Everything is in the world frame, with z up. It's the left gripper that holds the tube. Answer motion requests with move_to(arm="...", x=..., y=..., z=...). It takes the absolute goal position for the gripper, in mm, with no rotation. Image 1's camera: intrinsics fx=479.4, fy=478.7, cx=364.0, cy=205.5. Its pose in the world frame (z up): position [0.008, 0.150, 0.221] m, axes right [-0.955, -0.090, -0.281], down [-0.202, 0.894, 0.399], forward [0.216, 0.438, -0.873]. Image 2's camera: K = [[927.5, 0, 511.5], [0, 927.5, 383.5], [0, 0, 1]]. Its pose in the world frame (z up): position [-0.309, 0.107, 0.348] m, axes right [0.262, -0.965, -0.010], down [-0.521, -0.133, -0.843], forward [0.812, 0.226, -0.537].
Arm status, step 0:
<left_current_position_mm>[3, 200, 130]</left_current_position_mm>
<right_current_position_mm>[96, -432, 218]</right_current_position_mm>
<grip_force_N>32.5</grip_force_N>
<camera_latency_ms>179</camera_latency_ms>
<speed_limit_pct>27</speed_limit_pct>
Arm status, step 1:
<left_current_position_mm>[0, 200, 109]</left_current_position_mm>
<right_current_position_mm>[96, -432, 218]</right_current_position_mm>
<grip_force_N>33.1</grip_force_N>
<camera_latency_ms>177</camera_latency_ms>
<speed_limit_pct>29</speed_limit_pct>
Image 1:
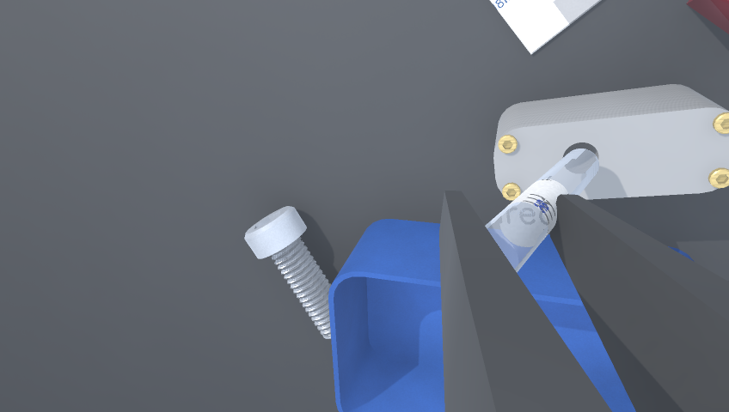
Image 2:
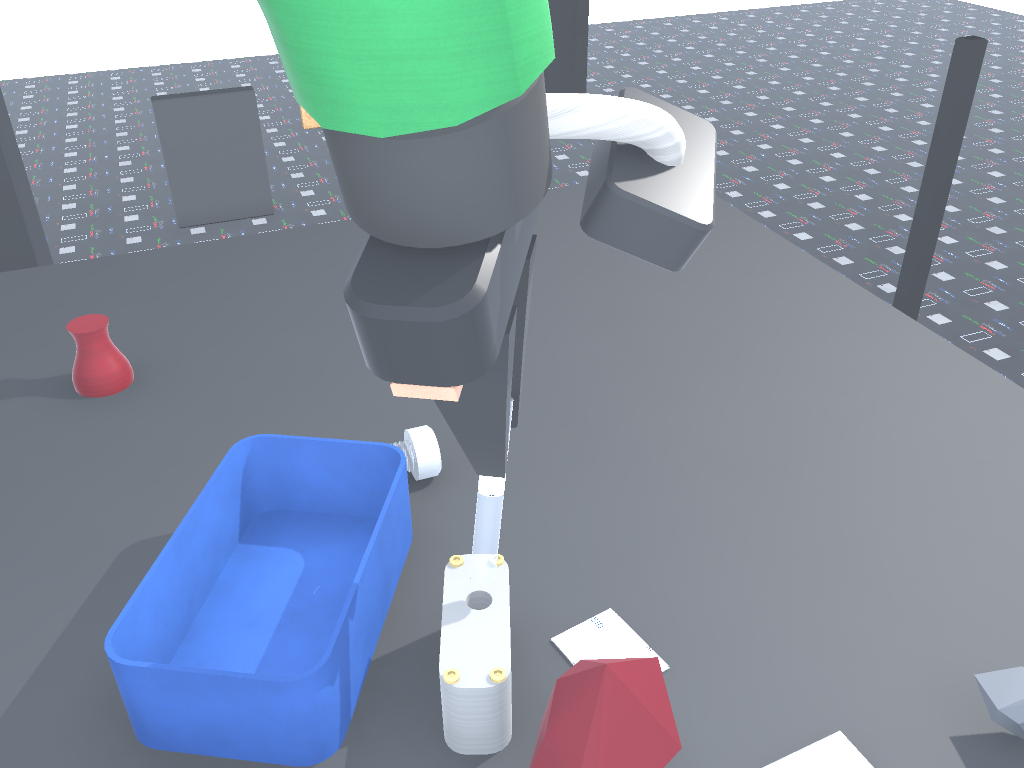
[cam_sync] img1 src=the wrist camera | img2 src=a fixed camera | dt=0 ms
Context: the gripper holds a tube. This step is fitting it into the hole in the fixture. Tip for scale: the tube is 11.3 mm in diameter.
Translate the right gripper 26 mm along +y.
move_to(arm="right", x=96, y=-406, z=218)
